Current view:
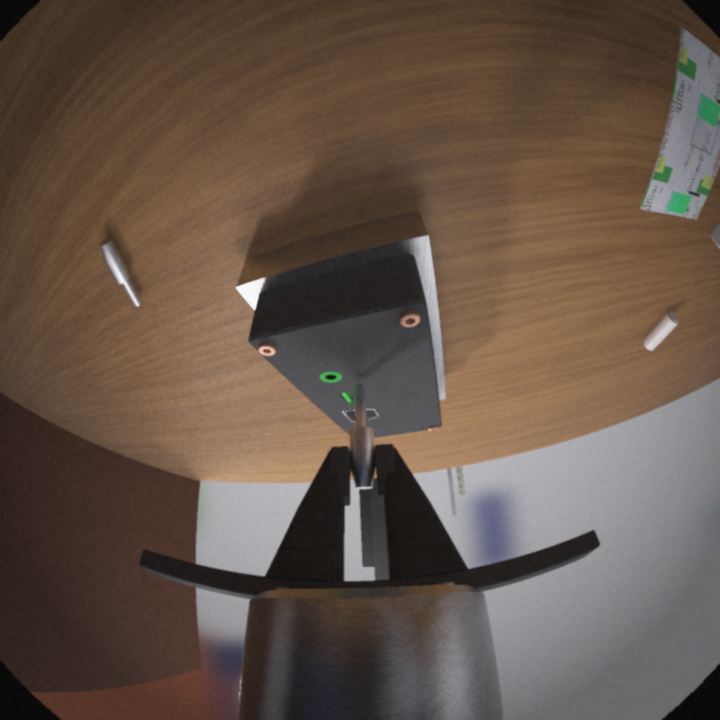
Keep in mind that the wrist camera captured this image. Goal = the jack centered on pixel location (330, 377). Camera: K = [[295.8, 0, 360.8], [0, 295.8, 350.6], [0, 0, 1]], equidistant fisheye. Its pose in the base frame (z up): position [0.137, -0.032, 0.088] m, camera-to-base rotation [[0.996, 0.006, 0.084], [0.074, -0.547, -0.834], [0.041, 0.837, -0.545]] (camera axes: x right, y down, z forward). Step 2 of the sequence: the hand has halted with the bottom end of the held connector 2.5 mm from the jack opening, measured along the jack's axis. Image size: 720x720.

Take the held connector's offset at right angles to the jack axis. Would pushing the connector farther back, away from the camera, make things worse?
Yes
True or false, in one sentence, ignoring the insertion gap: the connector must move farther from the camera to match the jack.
False, it must not move farther from the camera.
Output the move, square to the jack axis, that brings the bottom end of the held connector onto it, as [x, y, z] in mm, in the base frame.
[-10.7, 1.8, 0.0]
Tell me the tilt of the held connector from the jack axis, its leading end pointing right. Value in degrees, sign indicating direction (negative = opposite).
0
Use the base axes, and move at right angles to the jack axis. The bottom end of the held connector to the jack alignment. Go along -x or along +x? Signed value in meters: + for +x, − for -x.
-0.0107
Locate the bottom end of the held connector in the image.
(359, 385)
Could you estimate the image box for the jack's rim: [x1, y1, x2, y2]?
[325, 374, 336, 379]
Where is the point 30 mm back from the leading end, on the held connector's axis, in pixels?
(362, 464)
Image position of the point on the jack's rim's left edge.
(325, 377)
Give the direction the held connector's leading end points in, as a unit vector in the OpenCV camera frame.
[-0.04, -0.84, 0.55]
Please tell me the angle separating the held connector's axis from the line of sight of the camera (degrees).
64 degrees
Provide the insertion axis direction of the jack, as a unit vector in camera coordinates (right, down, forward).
[-0.04, -0.84, 0.55]
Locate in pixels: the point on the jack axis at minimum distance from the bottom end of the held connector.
(330, 383)
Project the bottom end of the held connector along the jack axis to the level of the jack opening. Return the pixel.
(359, 379)
